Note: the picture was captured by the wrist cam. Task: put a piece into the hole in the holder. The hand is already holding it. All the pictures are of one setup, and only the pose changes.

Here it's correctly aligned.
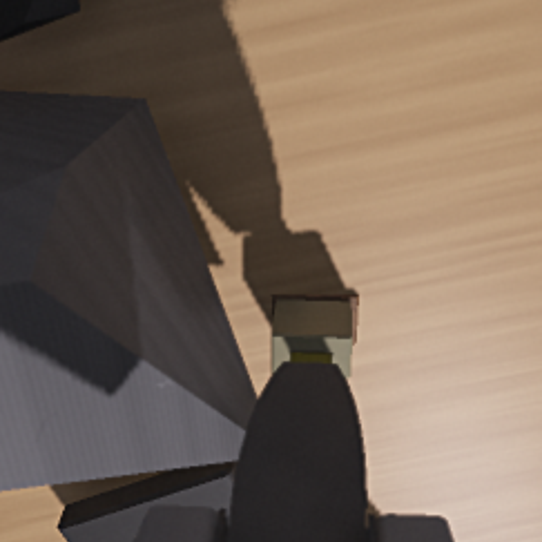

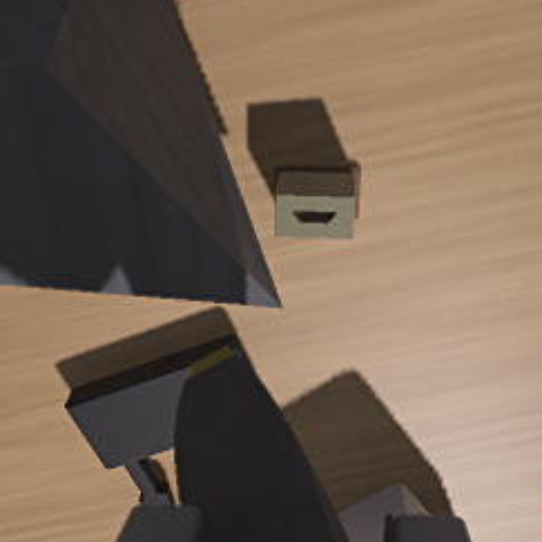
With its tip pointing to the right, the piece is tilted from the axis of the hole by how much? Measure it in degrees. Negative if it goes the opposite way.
-20
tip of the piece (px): (211, 358)
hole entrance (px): (314, 217)
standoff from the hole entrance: 16.5 mm

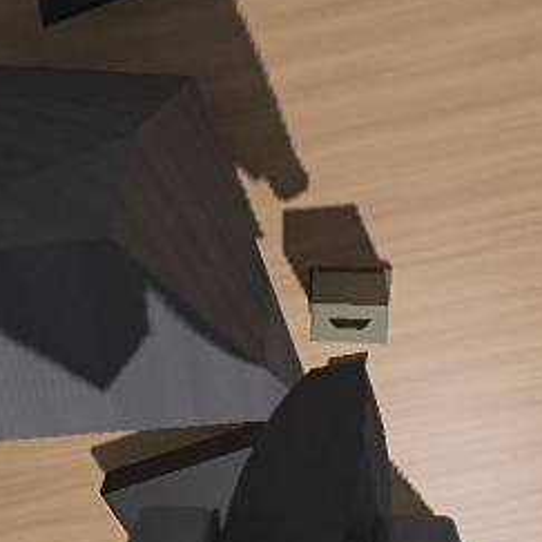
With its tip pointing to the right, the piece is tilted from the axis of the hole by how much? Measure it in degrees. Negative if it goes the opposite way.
8
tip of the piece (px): (349, 358)
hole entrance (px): (349, 323)
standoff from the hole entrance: 8.6 mm

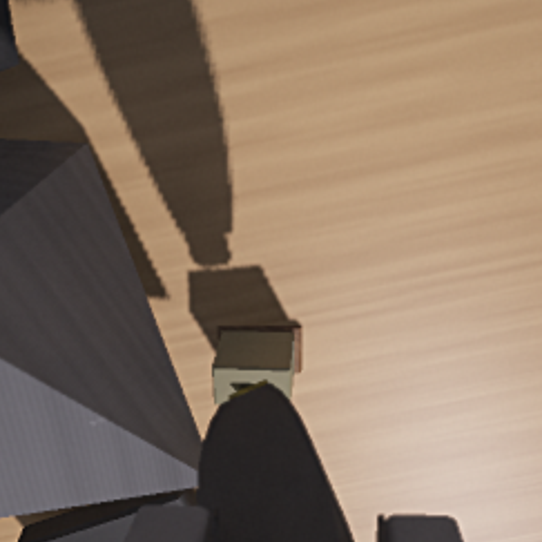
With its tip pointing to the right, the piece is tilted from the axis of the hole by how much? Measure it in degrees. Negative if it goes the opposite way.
-11
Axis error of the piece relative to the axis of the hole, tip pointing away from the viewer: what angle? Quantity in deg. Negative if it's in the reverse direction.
11
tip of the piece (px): (249, 391)
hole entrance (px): (251, 388)
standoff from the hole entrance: 3.2 mm
